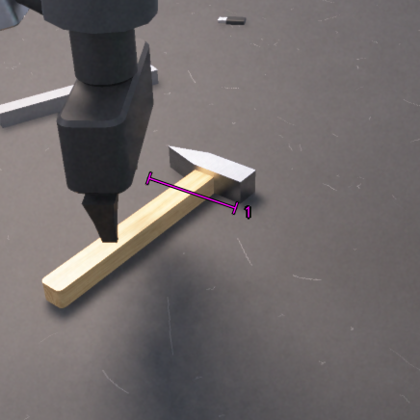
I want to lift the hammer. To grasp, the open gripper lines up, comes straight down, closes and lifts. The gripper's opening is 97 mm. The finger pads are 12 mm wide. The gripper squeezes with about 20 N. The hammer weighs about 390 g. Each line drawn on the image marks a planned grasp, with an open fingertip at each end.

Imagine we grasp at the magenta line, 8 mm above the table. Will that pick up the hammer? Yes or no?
Yes
